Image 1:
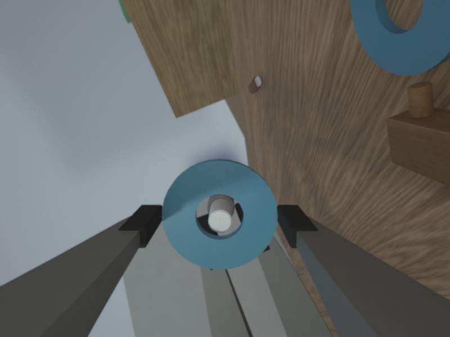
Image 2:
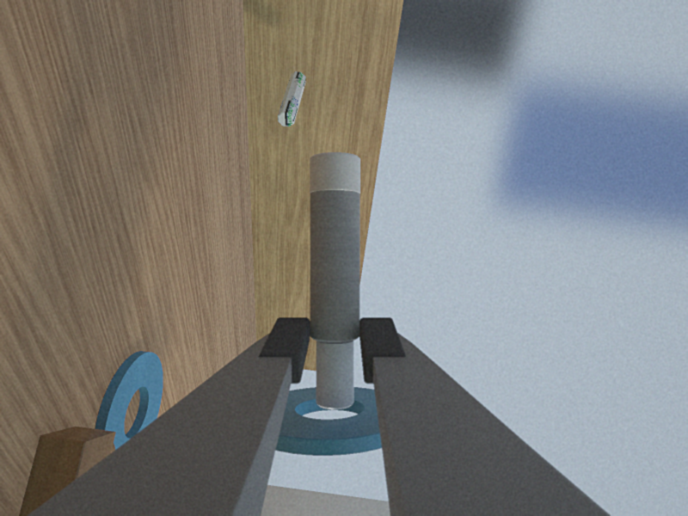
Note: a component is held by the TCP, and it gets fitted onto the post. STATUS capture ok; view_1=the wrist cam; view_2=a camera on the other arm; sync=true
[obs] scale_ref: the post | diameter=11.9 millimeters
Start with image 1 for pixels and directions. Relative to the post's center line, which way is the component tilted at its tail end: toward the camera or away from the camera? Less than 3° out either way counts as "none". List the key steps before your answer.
Leading end at [219, 214]
10 mm back along its center line: [219, 222]
If it were straight, that would be at [219, 221]
The difference has a component of 0.8 px away from the camera
At about 2.13 px/mm, that's 0.8 / 2.13 = 0.4 mm
Its tail end leans asin(0.4 / 10) = 2° that way, so its leading end points toward the camera
Answer: none

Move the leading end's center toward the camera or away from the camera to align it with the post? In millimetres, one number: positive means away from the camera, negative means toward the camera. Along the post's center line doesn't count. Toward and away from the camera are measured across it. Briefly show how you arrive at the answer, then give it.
Image 1: leading end at [219, 214], post at [220, 221]
Image 2: leading end at [330, 407], post at [334, 404]
Let g be the gap along the axis, d the offset away from image 1's camera, and s the offset to the right in image 1
s ≈ -0.4 mm
In image 1 it looks -3.7 mm out along the axis: 0.35 g + 0.94 d = -3.7
In image 2 it looks 1.1 mm out along the axis: 0.95 g + 0.29 d + 0.12 s = 1.1
Solving: g = 2.7 mm, d = -4.9 mm
Answer: 4.9

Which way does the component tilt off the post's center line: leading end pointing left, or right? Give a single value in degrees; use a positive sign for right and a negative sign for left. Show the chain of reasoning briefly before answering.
Leading end at [219, 214]
10 mm back along its center line: [219, 222]
If it were straight, that would be at [219, 221]
The difference has a component of 0.0 px left
At about 2.24 px/mm, that's 0.0 / 2.24 = 0.0 mm
Its tail end leans asin(0.0 / 10) = 0° that way
Answer: 0
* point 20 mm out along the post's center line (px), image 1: [219, 238]
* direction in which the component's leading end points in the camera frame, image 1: [0.01, -0.21, 0.98]
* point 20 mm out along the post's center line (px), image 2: [334, 467]
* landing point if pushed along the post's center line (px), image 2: [330, 399]
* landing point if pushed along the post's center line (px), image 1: [219, 212]
